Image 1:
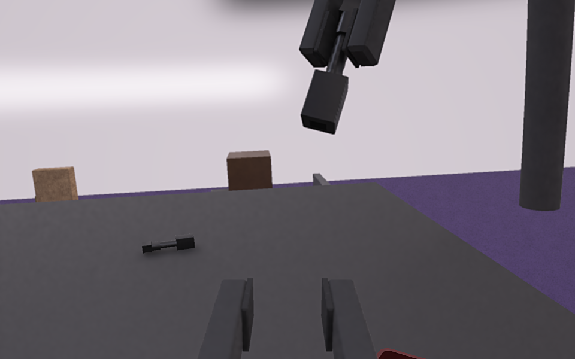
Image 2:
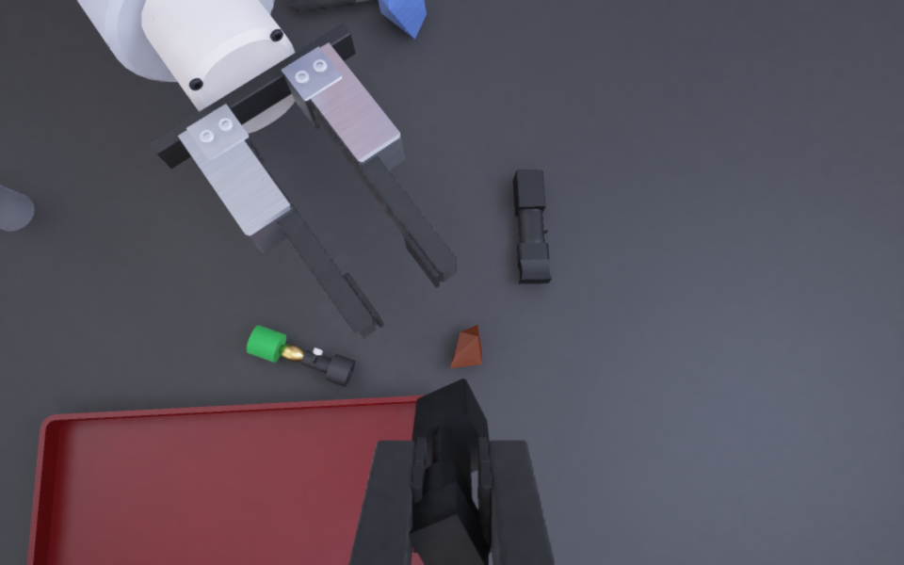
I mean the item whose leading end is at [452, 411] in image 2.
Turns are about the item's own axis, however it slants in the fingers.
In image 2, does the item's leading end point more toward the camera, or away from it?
Away
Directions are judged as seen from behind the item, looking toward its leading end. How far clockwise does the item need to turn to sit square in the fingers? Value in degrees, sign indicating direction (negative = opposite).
+26
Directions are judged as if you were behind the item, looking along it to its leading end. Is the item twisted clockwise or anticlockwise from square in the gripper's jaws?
Anticlockwise
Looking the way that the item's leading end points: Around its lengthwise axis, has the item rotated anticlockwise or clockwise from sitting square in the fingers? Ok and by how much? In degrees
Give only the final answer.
26° anticlockwise
